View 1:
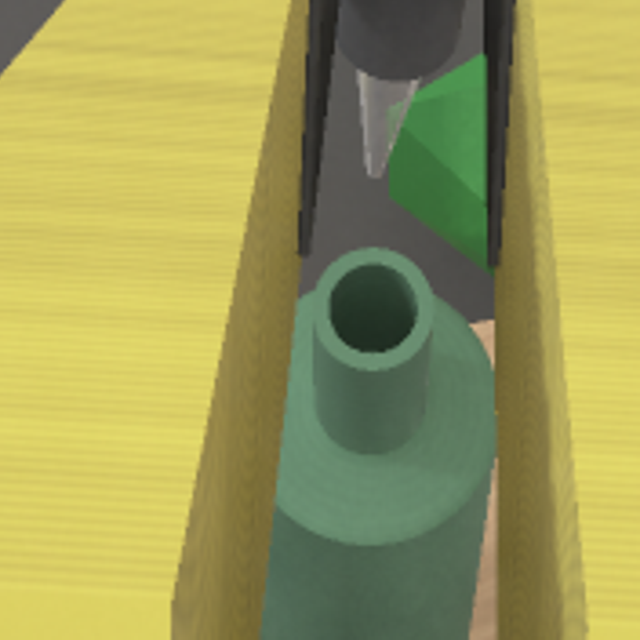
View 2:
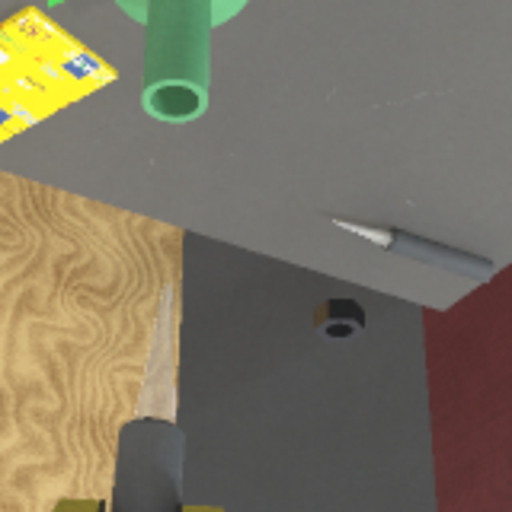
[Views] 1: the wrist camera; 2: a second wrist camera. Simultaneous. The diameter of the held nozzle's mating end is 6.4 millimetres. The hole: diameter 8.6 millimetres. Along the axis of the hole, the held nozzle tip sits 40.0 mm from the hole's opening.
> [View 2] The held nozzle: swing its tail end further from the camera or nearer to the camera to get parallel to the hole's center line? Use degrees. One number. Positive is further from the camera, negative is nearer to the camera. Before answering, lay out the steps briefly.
If it were straight, the held nozzle would be seen about 58° from end-on
It's seen about 61° from end-on
Its tail end leans 61 - 58 = 3° further from the camera, so its leading end points nearer to the camera
So: -3

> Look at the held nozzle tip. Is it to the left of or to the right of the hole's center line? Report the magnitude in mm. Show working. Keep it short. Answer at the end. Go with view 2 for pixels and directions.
Leading end at (167, 284), hole at (174, 101)
Gap along the axis ≈ 40.0 mm
Pushed straight in, it lands at (176, 91)
Its miss has a component of 0.9 px to the right
Scale that way ≈ 5.72 px/mm
Offset = 0.9 / 5.72 = 0.2 mm
So: right, 0.2 mm

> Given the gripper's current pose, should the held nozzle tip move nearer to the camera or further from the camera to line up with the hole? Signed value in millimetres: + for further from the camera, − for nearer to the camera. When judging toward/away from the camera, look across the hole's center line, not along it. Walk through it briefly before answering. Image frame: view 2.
View 2: leading end at (167, 284), hole at (174, 101)
View 1: leading end at (374, 171), hole at (373, 308)
Let g be the gap along the axis, d the offset away from view 2's camera, and s the offset to the right in view 2
s ≈ 0.1 mm
In view 2 it looks 28.9 mm out along the axis: 0.77 g + 0.64 d = 28.9
In view 1 it looks 10.7 mm out along the axis: 0.33 g + 0.94 d + 0.01 s = 10.7
Solving: g = 39.6 mm, d = -2.5 mm
So: +2.5

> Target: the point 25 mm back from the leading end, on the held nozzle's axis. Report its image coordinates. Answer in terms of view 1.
(395, 27)

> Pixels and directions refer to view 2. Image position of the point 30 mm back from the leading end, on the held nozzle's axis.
(149, 460)

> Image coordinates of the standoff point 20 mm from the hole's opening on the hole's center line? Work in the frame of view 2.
(170, 192)

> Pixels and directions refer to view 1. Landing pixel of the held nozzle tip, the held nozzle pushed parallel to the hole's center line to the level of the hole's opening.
(370, 336)

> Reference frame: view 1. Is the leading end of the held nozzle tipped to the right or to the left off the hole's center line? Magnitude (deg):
left, 3°
